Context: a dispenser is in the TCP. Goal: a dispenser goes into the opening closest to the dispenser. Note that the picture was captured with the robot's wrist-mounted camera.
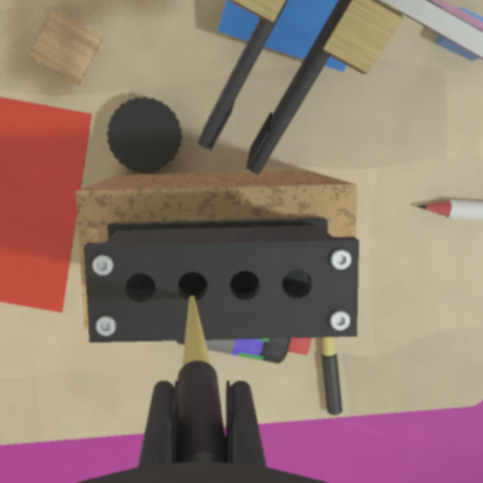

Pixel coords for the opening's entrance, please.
(192, 286)

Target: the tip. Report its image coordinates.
(191, 298)

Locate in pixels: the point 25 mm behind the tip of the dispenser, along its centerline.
(194, 334)

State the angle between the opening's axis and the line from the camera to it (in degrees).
13.2

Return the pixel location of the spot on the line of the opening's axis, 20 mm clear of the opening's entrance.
(191, 303)

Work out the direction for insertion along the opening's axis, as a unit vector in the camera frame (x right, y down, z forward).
[0.00, -0.18, 0.98]

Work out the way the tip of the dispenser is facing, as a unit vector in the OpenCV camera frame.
[-0.04, -0.31, 0.95]

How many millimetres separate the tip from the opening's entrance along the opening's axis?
Unclear when looking along the axis: probably 0 to 9 mm. A look from the side would help.

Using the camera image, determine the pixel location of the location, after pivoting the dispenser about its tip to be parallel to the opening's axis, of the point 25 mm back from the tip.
(190, 322)

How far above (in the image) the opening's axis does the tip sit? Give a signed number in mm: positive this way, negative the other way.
-3

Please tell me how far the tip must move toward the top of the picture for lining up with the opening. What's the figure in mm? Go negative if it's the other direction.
3

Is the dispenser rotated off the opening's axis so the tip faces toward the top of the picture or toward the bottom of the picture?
up

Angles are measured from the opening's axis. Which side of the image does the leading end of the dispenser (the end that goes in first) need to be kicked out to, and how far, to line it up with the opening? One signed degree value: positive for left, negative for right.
-2.4°

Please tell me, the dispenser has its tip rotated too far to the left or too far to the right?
Too far to the left.
